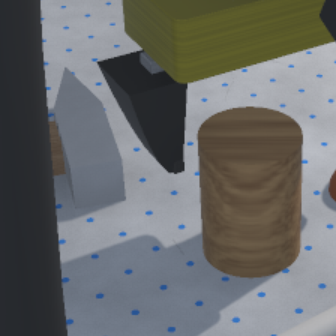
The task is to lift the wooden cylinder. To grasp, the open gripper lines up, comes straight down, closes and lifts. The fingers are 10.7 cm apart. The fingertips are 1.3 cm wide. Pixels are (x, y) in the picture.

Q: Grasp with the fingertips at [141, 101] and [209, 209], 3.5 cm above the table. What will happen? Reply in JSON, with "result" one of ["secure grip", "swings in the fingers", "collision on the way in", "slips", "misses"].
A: {"result": "collision on the way in"}
